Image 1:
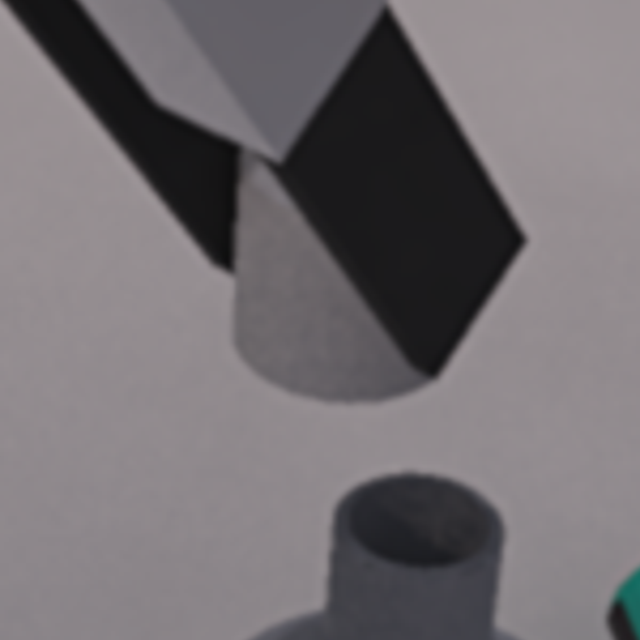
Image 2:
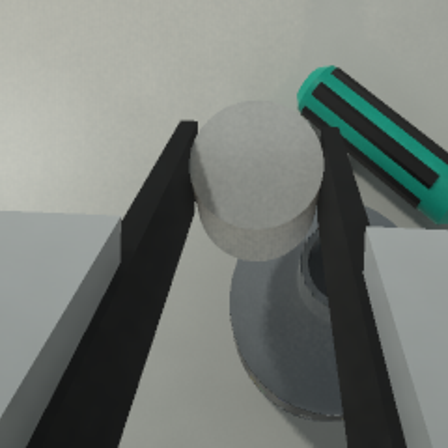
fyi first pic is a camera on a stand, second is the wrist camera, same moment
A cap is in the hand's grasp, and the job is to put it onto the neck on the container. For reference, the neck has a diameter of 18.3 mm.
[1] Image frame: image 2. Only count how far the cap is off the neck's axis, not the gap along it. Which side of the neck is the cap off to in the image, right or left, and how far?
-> Left, 20 mm
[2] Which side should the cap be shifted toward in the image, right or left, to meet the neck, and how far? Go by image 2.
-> Right, 20 mm
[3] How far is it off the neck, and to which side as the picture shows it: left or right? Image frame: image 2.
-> 20 mm to the left
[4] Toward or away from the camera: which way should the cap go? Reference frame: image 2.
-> Toward the camera
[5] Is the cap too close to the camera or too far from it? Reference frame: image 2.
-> Too far
